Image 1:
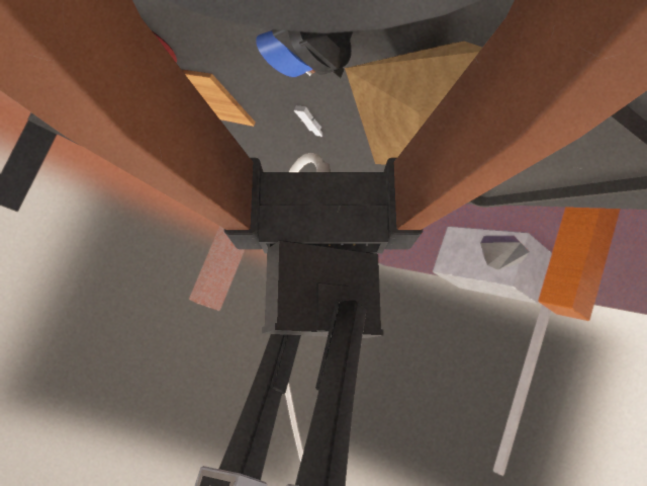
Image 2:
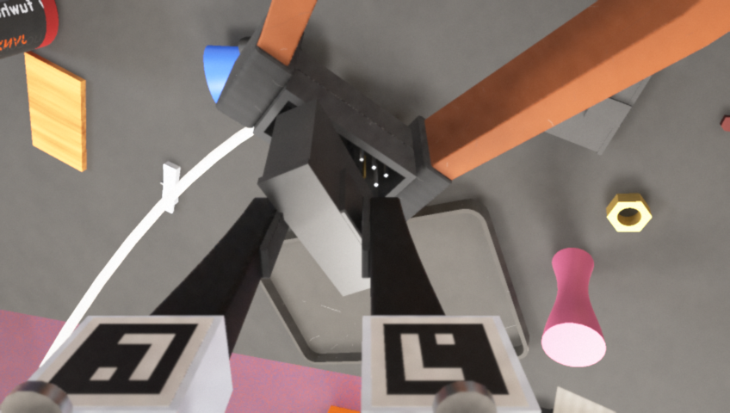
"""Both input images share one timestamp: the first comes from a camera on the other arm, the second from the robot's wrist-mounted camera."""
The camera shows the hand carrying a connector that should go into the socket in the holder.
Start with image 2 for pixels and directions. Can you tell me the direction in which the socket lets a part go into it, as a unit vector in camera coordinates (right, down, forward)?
[0.00, -0.67, 0.75]

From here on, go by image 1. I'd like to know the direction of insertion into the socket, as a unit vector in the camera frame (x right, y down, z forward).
[0.00, -0.97, 0.26]

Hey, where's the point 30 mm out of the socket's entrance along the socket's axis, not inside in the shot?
[323, 339]

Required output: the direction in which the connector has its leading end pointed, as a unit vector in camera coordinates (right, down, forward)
[0.00, -0.96, 0.29]

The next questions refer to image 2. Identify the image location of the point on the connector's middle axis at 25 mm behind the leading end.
[328, 229]

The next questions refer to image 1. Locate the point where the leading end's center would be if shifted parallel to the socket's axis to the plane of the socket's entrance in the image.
[324, 249]

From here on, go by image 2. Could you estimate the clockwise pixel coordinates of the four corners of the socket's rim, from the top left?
[288, 100], [405, 177], [378, 202], [263, 132]

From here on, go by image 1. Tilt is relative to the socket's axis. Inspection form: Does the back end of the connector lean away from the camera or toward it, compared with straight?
The back end leans 2° toward the camera.

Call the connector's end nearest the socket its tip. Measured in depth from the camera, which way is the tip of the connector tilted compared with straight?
Away from the camera

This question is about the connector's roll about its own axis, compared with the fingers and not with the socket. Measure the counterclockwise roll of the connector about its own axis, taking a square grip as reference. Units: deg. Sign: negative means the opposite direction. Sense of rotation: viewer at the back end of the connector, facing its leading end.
24

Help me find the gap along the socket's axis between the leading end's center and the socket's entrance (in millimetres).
0.5 mm

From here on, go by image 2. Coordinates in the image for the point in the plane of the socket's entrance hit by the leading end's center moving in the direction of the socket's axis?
[332, 162]

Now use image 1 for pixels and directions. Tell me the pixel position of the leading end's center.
[324, 251]

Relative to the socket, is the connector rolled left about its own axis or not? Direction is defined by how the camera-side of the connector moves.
no

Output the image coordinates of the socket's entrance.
[323, 247]

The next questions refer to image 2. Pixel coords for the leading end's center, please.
[332, 163]

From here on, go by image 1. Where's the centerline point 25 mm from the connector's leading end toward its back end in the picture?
[324, 325]

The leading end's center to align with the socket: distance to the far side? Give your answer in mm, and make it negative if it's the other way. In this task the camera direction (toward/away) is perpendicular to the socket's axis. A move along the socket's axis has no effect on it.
-2.4

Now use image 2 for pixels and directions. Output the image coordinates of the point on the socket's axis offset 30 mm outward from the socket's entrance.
[330, 239]

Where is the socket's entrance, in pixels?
[337, 155]

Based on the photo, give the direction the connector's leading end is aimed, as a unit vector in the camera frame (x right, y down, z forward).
[-0.02, -0.65, 0.76]
